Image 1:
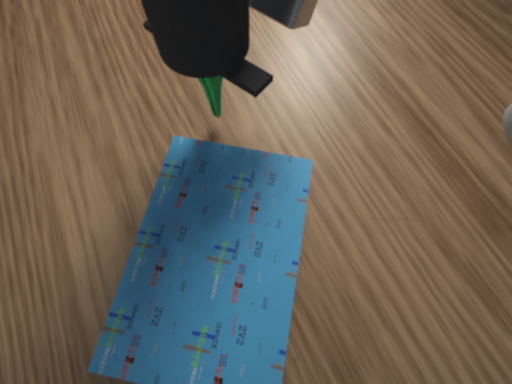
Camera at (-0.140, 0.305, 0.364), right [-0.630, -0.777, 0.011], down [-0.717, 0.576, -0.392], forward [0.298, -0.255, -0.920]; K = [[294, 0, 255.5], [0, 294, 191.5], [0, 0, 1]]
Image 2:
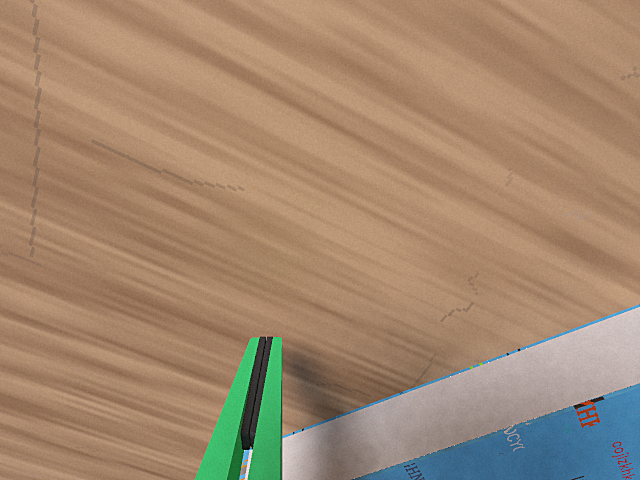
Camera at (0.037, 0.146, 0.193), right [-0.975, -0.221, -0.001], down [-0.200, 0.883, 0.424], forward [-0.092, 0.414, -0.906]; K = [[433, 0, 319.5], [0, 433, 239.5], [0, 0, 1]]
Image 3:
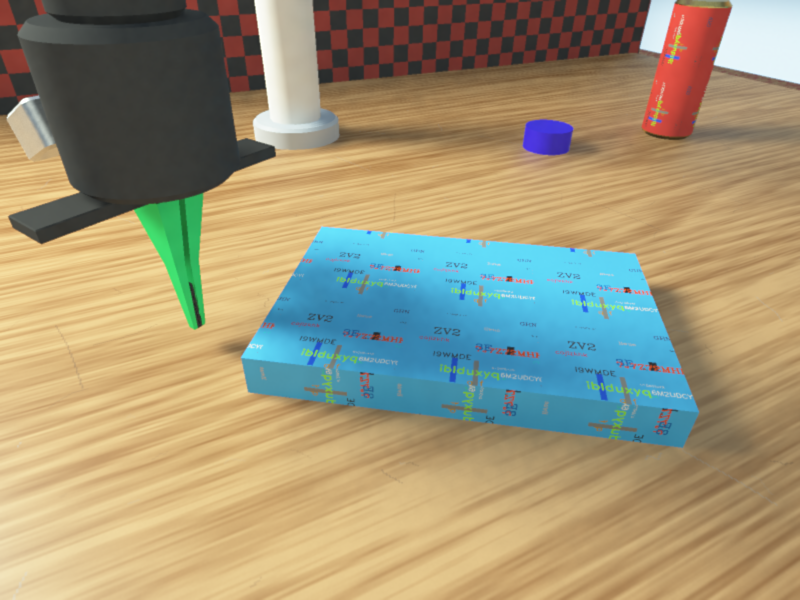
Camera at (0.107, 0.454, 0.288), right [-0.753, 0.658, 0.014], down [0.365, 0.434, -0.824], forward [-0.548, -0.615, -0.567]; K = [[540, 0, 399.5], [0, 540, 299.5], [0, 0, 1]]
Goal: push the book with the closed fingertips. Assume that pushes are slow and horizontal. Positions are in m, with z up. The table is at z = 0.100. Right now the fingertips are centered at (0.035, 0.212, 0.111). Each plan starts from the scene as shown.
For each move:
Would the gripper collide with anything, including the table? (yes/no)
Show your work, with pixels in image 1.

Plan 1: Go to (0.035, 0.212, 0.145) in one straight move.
Path of the gripper's tip: (216, 115) to (212, 93)
Height above the table: 0.011 m to 0.045 m
Nothing is in the way.
Answer: no

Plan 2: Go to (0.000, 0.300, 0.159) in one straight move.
Path of the gripper's tip: (216, 115) to (146, 162)
Height above the table: 0.011 m to 0.059 m
Nothing is in the way.
Answer: no
